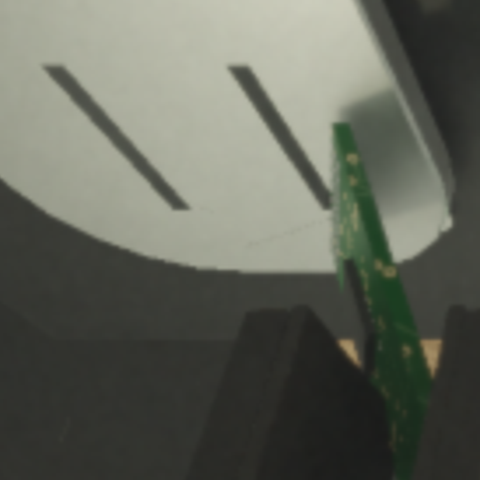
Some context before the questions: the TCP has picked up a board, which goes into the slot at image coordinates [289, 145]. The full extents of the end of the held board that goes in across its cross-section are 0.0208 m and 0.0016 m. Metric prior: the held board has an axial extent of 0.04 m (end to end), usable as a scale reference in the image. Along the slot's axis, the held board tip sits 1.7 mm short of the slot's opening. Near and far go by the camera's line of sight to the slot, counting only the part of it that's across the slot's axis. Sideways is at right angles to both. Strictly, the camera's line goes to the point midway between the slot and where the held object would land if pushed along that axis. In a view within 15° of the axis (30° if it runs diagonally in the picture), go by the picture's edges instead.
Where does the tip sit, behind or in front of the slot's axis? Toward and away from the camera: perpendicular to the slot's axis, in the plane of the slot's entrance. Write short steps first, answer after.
Tip at (338,192), slot at (289,145)
Gap along the axis ≈ 1.7 mm
Pushed straight in, it lands at (342,179)
Its miss has a component of 16.0 px away from the viewer
Scale that way ≈ 5.64 px/mm
Offset = 16.0 / 5.64 = 2.8 mm
So: behind
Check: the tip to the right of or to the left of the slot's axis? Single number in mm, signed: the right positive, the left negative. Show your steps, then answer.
Tip at (338,192), slot at (289,145)
Gap along the axis ≈ 1.7 mm
Pushed straight in, it lands at (342,179)
Its miss has a component of 61.6 px to the right
Scale that way ≈ 10.84 px/mm
Offset = 61.6 / 10.84 = 5.7 mm
So: 5.7
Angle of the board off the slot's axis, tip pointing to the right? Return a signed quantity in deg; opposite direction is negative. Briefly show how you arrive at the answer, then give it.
Tip at (338,192)
20 mm back along its center line: (387,349)
If it were straight, that would be at (284,361)
The difference has a component of 92.7 px to the right
At about 11.54 px/mm, that's 92.7 / 11.54 = 8.0 mm
Its tail end leans asin(8.0 / 20) = 24° that way, so its tip points to the left
So: -24
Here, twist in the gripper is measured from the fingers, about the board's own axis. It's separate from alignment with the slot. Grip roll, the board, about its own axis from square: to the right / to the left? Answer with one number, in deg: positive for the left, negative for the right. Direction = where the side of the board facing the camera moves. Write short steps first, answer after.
Across its tip, its midline runs from (330,192) to (347,191)
Square in the fingers, that would run from (331,194) to (346,189)
So it's rolled about 23° to the right
So: -23
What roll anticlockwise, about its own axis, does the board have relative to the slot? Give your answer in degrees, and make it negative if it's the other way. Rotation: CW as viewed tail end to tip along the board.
-22
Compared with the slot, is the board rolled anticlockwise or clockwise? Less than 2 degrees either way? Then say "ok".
clockwise
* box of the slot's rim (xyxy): [225, 65, 341, 209]
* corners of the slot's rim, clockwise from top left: (225,65), (249,65), (341,209), (322,209)
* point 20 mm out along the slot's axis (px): (225,316)
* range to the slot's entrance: 9.7 cm
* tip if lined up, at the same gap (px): (285,157)
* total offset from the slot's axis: 6.3 mm
